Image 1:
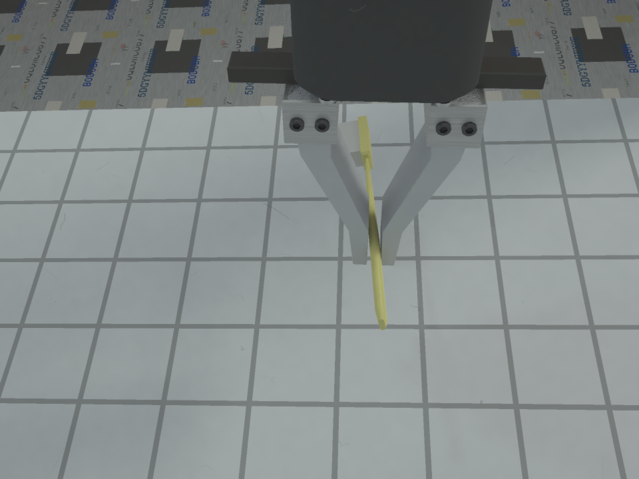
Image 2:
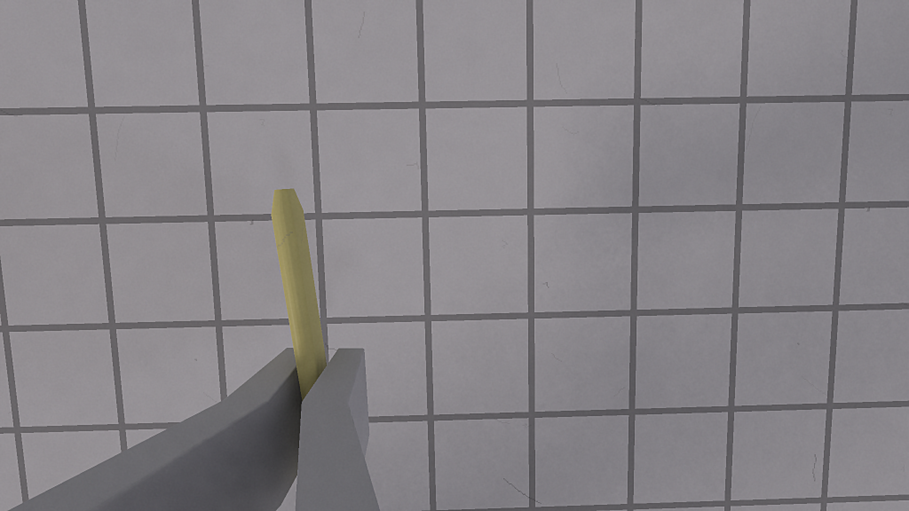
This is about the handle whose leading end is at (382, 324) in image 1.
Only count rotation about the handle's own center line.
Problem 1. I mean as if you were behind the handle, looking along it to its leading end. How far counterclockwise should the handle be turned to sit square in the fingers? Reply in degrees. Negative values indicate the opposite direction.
10

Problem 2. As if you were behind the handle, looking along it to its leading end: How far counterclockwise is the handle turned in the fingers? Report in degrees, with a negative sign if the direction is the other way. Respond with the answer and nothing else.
-10

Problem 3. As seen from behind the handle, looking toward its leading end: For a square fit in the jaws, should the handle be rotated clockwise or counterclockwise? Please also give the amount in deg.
10 degrees counterclockwise

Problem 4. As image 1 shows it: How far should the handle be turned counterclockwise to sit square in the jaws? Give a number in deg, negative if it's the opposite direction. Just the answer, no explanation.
-10
